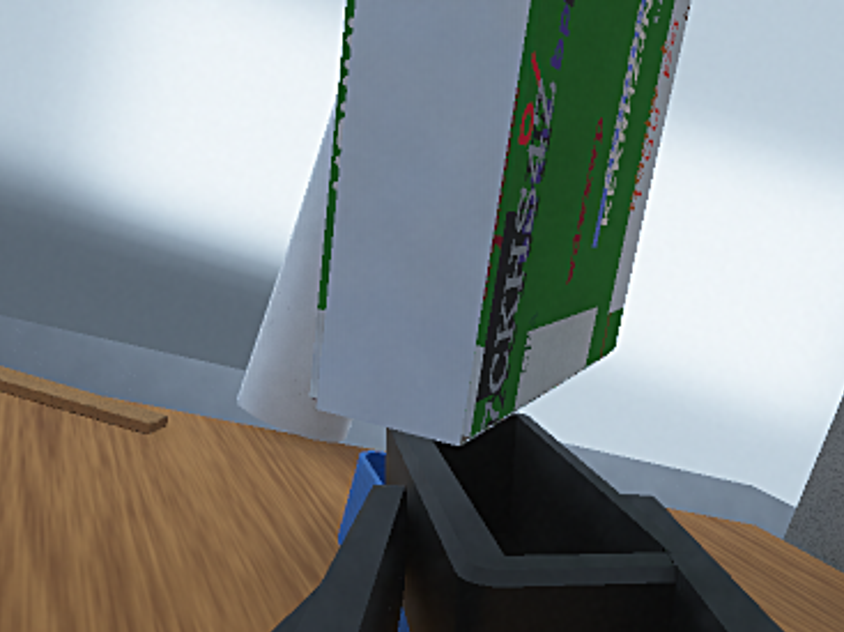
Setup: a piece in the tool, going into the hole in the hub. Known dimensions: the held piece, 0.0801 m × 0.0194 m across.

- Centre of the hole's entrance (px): (512, 466)
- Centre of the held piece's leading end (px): (498, 375)
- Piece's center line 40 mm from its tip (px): (549, 78)
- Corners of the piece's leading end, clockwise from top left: (318, 408), (519, 335), (608, 355), (461, 445)
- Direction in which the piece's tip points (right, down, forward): [-0.16, 0.91, 0.38]
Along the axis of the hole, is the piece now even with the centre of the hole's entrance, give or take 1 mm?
No
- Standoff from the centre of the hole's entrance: 15 mm
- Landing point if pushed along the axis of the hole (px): (493, 471)
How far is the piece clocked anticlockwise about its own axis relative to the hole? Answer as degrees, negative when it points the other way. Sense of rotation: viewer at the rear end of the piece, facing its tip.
-30.0
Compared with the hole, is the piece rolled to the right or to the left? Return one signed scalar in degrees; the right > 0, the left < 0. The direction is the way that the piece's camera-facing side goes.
-30.0
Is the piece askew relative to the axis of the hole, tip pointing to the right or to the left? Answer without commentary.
Left
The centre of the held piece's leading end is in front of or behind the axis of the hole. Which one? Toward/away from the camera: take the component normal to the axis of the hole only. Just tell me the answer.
In front
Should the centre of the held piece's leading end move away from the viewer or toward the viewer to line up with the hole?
Away
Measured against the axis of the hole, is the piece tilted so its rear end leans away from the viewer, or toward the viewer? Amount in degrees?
Toward, 2.7 deg
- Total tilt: 7.1 deg
